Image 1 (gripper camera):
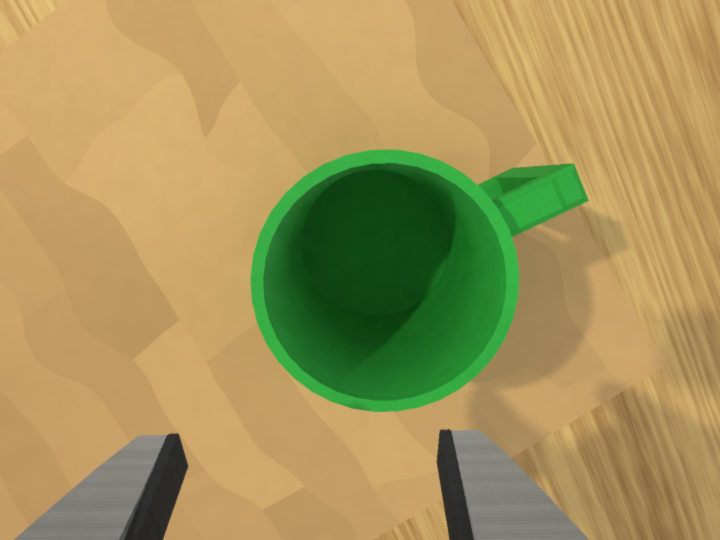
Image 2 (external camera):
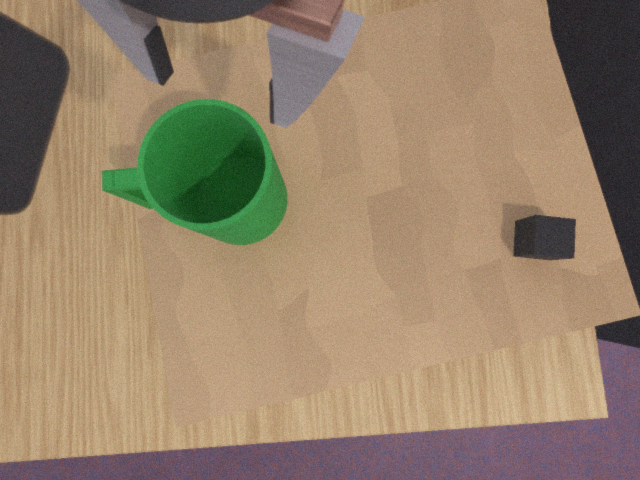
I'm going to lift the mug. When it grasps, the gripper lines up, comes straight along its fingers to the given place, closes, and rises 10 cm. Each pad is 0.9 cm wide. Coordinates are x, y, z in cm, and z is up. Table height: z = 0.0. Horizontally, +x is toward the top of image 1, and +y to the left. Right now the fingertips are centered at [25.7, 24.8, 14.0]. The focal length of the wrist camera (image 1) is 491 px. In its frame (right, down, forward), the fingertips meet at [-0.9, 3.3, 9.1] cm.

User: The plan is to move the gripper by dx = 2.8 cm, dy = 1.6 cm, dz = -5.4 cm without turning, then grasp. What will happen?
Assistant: It's held firmly, and lifts cleanly.

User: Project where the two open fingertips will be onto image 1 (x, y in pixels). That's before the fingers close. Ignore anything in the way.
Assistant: [187, 256] and [353, 254]

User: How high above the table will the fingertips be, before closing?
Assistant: 8.6 cm

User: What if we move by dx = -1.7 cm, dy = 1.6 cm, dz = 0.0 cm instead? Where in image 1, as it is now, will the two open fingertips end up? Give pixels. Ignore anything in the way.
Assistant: [108, 529] and [352, 526]

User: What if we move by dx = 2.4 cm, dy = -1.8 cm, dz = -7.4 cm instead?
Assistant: [316, 256] and [461, 254]

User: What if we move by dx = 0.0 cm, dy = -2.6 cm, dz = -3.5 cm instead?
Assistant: [335, 374] and [518, 371]

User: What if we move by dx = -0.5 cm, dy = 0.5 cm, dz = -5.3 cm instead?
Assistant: [230, 367] and [390, 365]

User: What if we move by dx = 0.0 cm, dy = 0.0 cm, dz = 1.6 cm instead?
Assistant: [149, 503] and [453, 498]

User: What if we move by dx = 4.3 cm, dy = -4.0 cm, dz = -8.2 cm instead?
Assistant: [382, 197] and [523, 194]

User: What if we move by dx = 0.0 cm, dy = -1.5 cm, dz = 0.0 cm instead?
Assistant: [264, 448] and [517, 444]
